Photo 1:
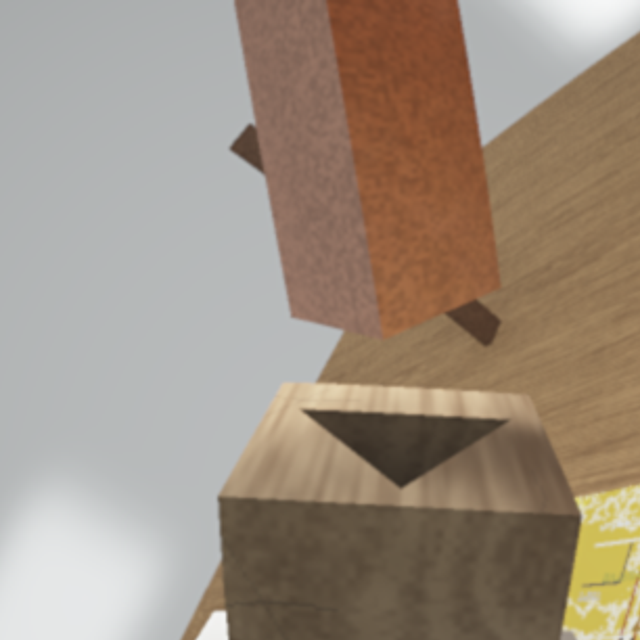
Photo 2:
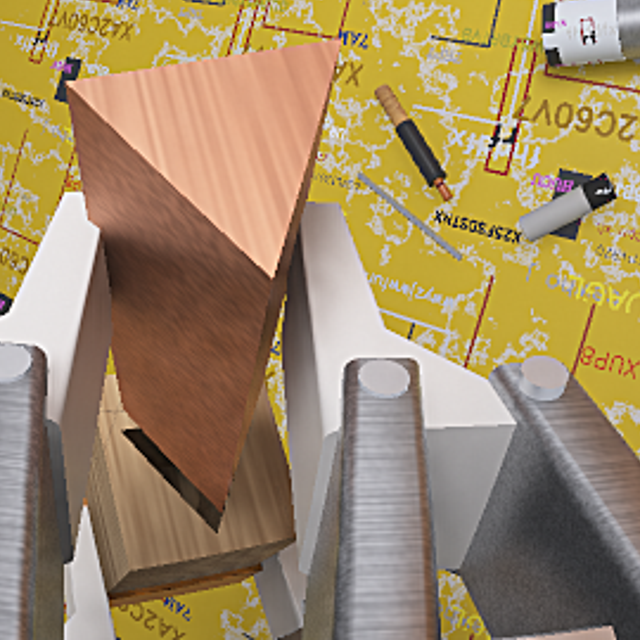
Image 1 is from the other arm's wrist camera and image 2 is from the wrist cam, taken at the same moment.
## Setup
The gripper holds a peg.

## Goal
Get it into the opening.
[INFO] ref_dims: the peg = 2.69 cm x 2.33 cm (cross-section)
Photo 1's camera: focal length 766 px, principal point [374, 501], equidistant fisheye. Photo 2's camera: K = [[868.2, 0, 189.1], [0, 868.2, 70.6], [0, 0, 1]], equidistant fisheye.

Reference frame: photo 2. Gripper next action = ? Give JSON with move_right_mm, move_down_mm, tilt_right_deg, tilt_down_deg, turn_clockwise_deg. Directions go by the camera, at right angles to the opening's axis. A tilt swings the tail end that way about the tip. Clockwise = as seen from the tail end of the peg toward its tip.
{"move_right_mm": 2.2, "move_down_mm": 0.2, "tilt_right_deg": 11, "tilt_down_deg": -2, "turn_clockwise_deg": -1}
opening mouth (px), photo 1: [403, 434]
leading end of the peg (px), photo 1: [391, 312]
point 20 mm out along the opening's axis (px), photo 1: [411, 270]
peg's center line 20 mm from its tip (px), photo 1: [364, 142]
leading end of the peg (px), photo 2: [202, 433]
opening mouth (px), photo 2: [197, 457]
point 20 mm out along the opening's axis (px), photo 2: [220, 426]
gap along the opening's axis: 14.9 mm
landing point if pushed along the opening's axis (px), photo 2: [186, 455]
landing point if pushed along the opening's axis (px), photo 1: [386, 431]
